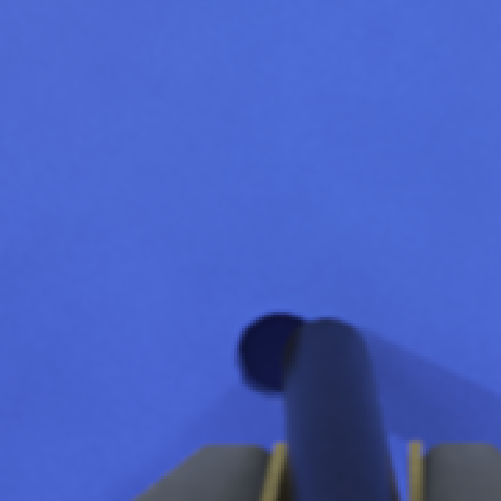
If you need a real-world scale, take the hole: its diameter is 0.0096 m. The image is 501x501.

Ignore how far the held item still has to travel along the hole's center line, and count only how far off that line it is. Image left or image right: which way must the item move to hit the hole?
Image left
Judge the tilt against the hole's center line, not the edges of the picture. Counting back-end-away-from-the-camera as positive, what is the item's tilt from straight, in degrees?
-2 degrees
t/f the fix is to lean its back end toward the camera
false
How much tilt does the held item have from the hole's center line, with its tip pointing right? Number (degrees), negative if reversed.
-5
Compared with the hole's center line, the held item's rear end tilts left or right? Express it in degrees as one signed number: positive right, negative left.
+5
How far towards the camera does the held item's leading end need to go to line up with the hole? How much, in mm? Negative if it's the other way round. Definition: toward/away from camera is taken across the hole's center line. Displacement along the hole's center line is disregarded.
-1.4
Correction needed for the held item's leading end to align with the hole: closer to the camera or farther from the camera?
Farther
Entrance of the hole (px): [282, 358]
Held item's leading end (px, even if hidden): [325, 358]
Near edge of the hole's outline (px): [292, 316]
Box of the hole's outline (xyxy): [237, 315, 328, 401]
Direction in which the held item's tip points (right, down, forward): [-0.12, -0.38, 0.92]
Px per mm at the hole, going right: 9.6
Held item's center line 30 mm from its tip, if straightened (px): [304, 476]
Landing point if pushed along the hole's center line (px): [326, 355]
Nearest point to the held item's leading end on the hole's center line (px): [282, 361]
